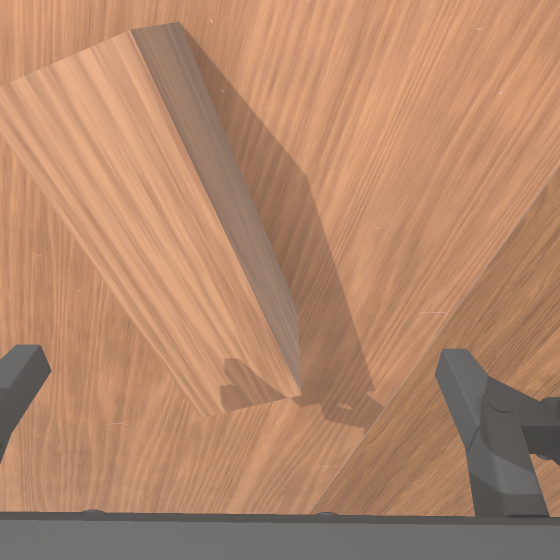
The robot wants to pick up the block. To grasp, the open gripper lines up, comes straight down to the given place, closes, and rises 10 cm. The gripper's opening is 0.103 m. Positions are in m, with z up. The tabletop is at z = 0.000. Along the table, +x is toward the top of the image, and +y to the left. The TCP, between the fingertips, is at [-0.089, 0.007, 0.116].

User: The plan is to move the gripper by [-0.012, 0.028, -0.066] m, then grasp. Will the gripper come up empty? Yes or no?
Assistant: No

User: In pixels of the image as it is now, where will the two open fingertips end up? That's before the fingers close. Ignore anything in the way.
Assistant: [64, 265] and [313, 267]

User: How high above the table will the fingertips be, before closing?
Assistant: 0.050 m
